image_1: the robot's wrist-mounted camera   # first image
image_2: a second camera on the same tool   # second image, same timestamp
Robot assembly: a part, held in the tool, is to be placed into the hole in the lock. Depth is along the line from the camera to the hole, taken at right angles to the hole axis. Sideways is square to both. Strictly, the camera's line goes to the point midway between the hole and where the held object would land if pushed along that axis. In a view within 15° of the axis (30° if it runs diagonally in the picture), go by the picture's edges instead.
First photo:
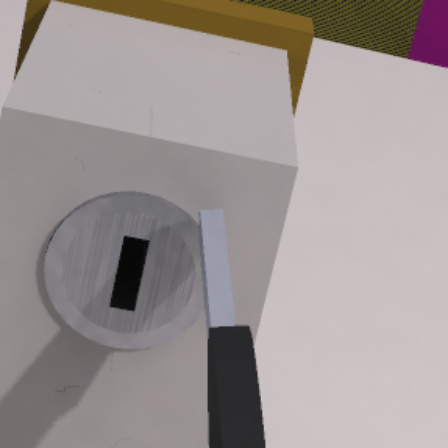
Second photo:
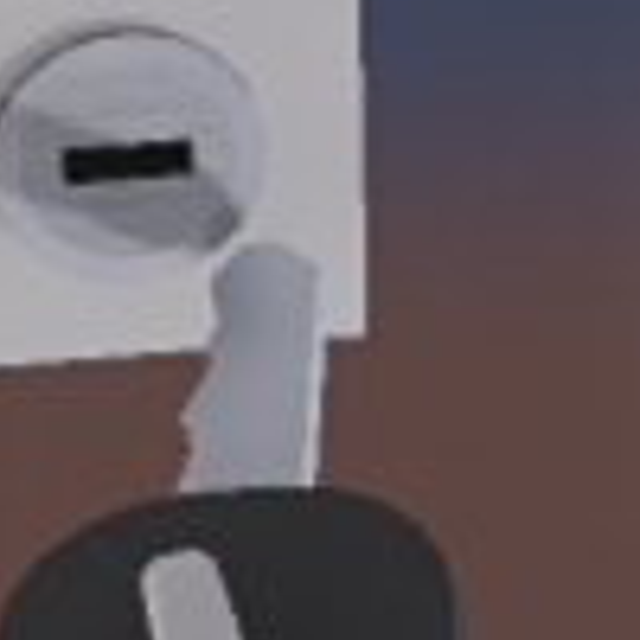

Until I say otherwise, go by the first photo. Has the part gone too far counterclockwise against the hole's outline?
Yes

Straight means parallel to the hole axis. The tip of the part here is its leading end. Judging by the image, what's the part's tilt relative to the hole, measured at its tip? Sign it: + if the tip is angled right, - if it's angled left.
-6°

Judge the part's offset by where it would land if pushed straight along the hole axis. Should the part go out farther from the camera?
Yes

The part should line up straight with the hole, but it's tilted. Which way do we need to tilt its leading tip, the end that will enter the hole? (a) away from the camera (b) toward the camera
a

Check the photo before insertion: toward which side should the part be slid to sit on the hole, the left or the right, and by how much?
The left, 7.7 mm

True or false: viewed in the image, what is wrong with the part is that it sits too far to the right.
True

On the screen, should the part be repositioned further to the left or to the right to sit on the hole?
It should be repositioned further to the left.
